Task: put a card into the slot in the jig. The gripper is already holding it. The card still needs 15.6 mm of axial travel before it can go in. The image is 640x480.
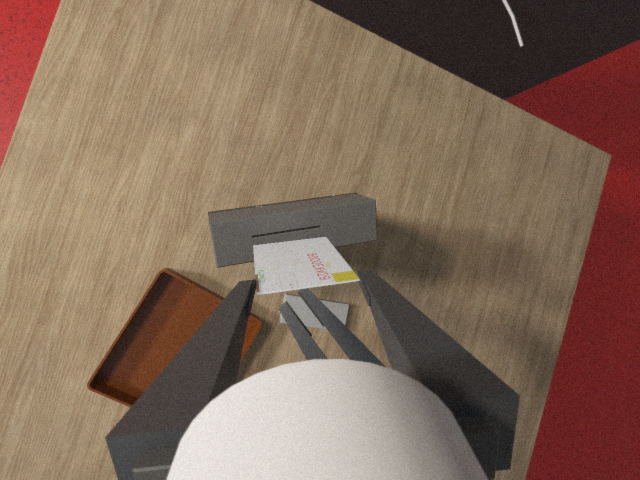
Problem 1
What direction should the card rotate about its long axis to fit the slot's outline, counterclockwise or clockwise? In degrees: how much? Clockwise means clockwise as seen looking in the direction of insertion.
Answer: Counterclockwise, 1 degree

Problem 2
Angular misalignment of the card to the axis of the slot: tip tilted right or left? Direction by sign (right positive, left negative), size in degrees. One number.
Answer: 6

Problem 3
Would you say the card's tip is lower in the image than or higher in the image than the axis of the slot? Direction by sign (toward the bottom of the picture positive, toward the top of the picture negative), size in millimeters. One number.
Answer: 4

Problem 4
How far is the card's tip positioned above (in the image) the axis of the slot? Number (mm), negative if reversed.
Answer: -4

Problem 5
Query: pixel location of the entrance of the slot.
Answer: [287, 231]

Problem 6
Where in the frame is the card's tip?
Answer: [290, 241]

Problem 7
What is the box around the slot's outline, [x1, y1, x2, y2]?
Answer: [253, 225, 319, 237]

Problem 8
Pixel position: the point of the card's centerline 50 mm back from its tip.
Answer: [299, 264]

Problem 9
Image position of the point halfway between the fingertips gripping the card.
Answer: [306, 278]

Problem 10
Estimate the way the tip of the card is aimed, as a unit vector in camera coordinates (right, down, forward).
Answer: [-0.19, -0.27, 0.94]

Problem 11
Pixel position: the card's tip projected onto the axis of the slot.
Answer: [292, 236]

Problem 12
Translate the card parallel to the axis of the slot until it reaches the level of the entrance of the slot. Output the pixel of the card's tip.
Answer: [285, 236]
